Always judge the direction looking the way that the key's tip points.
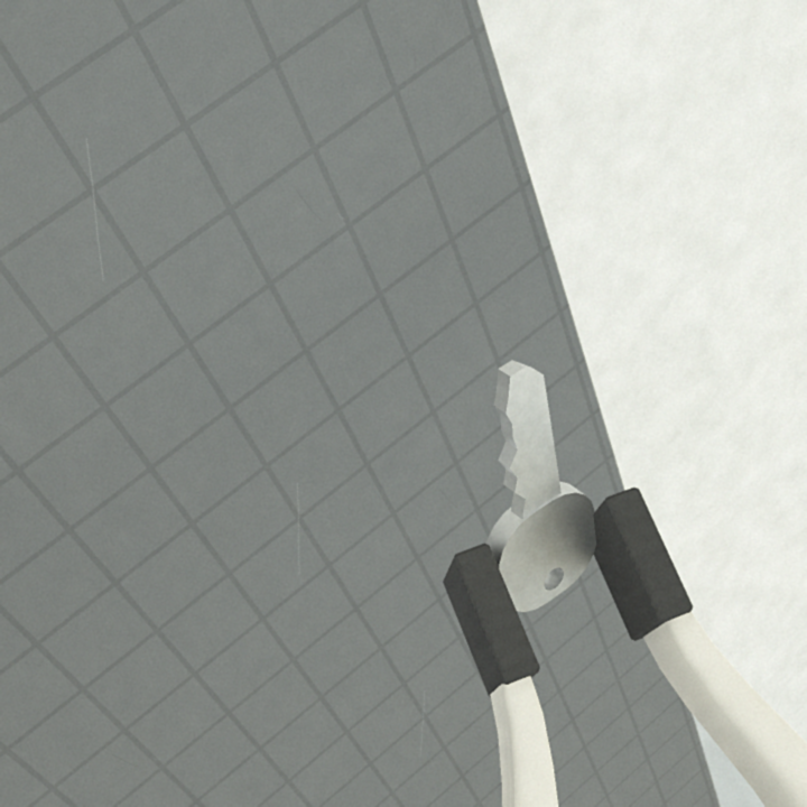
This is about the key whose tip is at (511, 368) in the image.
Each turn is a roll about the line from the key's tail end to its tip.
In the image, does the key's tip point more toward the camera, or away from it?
Toward
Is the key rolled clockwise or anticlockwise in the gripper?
Clockwise
